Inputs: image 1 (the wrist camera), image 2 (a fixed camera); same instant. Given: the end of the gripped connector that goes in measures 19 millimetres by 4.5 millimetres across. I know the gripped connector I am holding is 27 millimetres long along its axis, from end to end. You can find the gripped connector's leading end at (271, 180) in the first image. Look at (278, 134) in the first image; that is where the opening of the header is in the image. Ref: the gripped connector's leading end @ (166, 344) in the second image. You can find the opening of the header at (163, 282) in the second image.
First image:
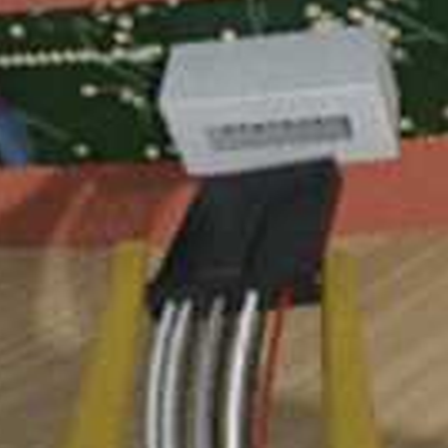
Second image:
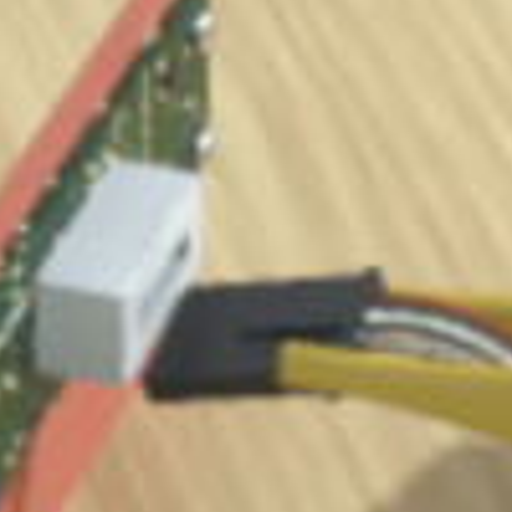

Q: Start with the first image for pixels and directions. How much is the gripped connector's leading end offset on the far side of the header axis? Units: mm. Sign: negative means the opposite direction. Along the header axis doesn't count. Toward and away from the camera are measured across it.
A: 8.0
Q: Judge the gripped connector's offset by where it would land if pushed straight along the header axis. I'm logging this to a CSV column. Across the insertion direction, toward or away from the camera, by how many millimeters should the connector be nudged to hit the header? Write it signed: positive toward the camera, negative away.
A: 8.0
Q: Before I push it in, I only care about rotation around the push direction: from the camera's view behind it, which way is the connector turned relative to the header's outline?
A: Counterclockwise
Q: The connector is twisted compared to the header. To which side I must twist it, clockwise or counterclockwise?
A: Clockwise
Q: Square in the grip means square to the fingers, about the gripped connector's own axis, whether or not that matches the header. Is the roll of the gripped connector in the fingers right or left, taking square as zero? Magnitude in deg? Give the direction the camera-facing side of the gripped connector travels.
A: Left, 19°
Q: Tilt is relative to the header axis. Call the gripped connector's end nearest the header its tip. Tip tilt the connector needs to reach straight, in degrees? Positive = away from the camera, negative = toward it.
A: -16°
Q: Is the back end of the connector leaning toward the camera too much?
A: Yes
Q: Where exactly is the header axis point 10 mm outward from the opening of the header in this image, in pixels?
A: (271, 191)
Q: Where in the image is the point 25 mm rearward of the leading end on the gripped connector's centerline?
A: (231, 288)
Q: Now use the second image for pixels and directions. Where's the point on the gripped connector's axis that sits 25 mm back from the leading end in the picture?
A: (345, 333)
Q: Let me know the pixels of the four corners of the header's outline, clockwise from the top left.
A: (189, 225), (189, 256), (137, 339), (137, 308)
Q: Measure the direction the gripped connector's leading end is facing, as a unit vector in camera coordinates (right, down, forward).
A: [-0.86, -0.01, 0.51]
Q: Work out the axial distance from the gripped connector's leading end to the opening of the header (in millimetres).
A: 1.3 mm
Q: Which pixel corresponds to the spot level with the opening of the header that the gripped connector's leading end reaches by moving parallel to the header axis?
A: (156, 342)
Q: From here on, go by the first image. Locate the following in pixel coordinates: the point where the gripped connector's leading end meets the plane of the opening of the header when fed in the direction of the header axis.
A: (272, 173)
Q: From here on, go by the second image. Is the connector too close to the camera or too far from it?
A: Too far
